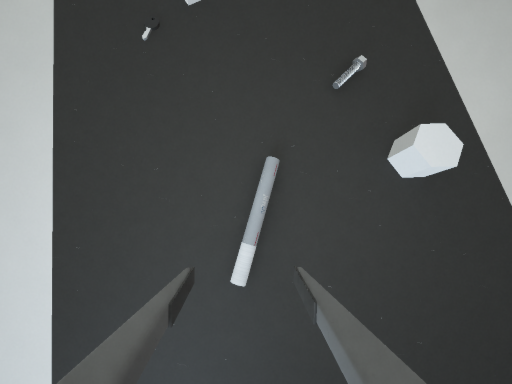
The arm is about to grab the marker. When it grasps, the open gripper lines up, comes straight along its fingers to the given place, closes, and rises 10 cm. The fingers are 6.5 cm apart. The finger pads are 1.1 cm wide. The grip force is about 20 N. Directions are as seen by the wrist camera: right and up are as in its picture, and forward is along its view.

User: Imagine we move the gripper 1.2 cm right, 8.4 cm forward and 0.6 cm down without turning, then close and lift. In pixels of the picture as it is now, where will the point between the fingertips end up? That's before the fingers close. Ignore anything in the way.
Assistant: (260, 247)

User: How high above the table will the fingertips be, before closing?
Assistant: 0.4 cm

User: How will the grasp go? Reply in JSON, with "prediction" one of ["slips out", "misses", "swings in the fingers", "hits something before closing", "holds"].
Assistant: {"prediction": "holds"}
